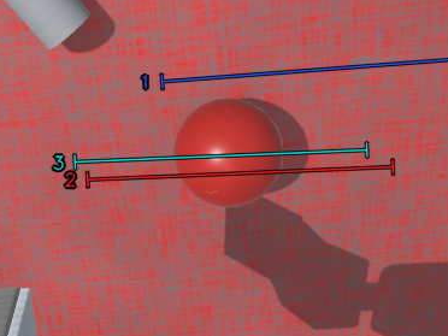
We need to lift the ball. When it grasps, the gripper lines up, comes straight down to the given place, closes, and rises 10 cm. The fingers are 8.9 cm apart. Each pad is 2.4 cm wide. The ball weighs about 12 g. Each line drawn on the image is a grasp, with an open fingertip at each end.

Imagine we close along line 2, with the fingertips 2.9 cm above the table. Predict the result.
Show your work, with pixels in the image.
Open fingertips: [87, 179] and [392, 166]
Way in: clear.
The fingers overlap it by 0.5 cm from their tips.
They meet a corner or a slope.
That's too steep for friction to hold.
Answer: It slips out of the fingers as they lift.
